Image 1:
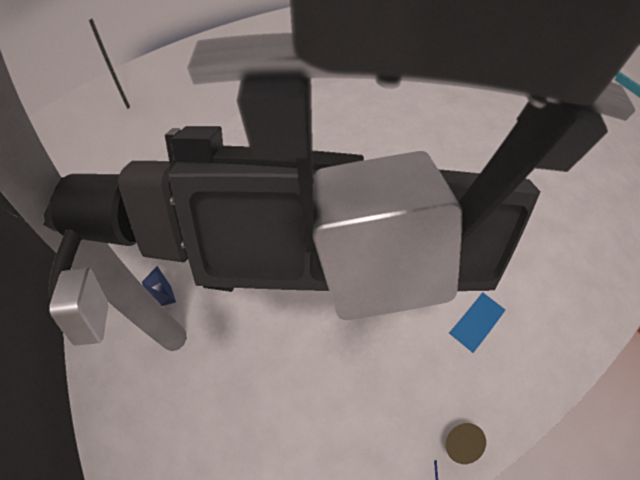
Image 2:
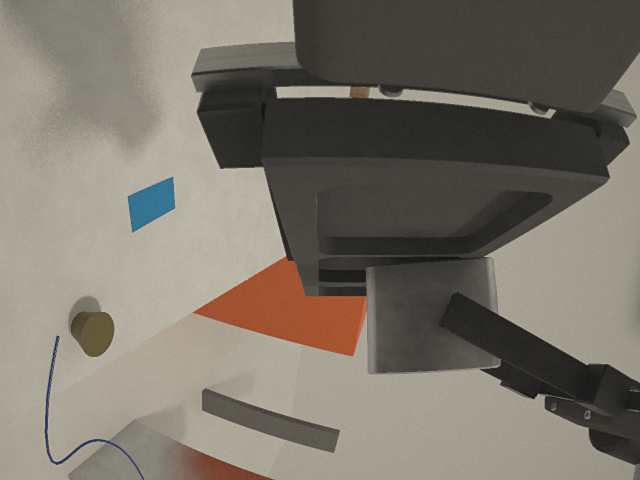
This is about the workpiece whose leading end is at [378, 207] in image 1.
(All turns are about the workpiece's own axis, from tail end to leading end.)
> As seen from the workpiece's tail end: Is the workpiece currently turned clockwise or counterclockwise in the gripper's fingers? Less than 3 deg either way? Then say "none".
counterclockwise

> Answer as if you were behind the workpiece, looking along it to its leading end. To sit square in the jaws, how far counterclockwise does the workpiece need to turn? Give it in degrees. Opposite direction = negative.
-13
